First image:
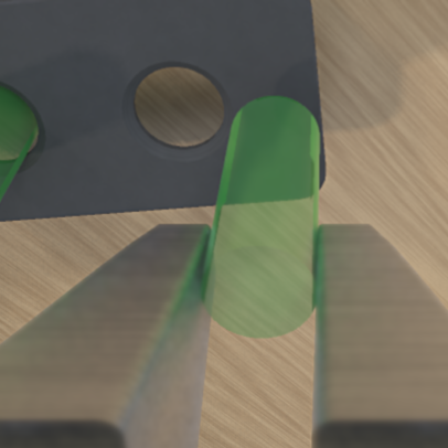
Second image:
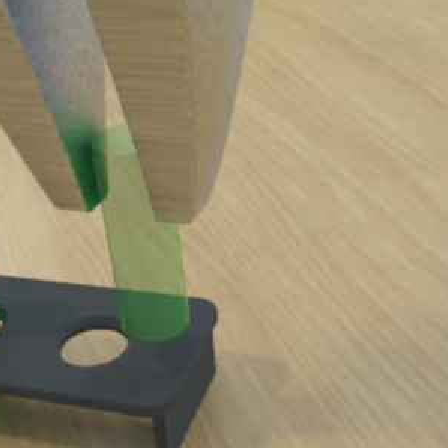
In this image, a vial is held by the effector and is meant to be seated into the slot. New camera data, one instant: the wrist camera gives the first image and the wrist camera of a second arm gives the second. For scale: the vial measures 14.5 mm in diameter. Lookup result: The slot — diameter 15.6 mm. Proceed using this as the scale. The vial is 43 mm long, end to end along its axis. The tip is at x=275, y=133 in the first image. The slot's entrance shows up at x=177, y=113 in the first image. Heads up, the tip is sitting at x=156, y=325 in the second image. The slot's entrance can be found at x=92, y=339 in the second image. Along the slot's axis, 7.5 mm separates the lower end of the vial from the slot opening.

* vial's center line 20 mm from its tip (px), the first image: x=268, y=197
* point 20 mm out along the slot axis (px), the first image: x=161, y=171
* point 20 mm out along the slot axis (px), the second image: x=78, y=264
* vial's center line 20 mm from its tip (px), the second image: x=144, y=244
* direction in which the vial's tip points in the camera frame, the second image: [0.11, 0.81, 0.57]
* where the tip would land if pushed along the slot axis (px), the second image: x=160, y=353
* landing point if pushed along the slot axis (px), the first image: x=276, y=113
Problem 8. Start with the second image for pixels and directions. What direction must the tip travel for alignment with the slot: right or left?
left
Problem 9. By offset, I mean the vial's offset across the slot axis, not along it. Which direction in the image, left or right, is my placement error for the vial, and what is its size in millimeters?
Right, 14.3 mm
